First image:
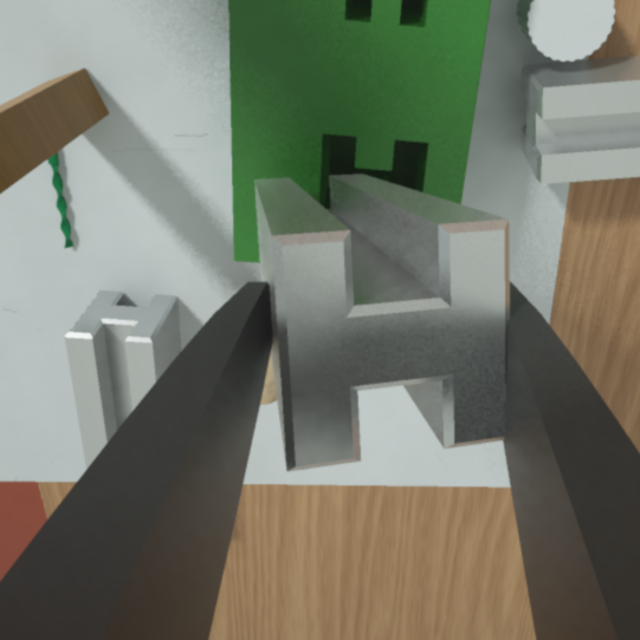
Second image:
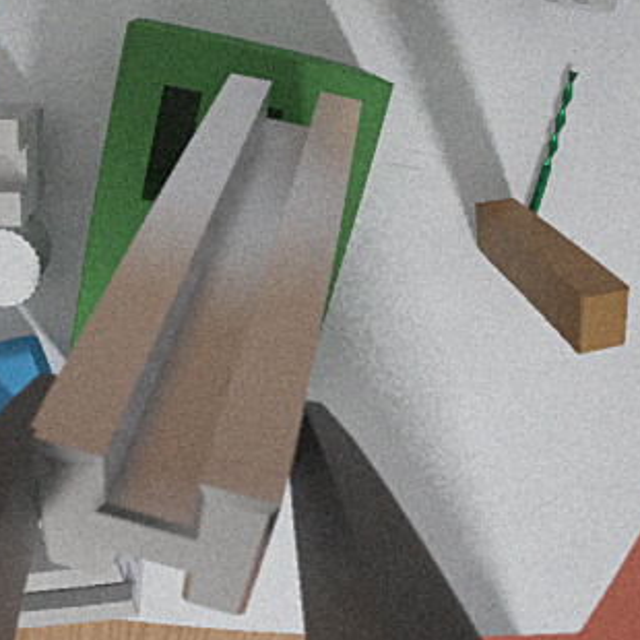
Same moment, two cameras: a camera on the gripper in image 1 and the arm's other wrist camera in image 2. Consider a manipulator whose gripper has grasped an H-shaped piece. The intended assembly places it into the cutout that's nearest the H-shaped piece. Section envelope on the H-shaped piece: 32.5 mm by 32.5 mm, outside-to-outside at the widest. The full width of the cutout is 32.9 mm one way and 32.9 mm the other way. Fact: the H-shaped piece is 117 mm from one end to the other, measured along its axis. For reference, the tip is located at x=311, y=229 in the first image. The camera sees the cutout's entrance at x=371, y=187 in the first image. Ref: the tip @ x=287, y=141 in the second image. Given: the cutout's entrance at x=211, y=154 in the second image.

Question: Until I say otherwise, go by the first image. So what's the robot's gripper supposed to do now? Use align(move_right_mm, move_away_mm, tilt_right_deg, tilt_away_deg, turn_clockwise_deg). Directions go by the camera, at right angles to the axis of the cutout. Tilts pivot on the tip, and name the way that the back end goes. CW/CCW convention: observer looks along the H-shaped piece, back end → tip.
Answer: align(16.1, -12.0, -9, 20, 5)
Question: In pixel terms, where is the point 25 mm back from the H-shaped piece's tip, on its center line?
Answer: x=321, y=241
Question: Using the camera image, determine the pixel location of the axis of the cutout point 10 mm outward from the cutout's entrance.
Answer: x=370, y=200
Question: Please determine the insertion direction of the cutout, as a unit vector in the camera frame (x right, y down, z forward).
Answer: [0.00, -0.44, 0.90]
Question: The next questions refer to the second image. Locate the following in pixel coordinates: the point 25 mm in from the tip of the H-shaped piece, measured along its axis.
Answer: x=269, y=190
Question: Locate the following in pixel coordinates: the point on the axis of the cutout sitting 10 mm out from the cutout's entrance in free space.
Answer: x=211, y=162
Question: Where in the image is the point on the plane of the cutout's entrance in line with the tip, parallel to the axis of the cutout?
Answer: x=281, y=132
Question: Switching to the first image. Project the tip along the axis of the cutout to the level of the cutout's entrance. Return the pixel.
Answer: x=316, y=212
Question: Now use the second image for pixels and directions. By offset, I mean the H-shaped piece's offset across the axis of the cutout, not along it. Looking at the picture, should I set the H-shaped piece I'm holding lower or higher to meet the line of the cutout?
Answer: lower
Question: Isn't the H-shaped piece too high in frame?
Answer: Yes
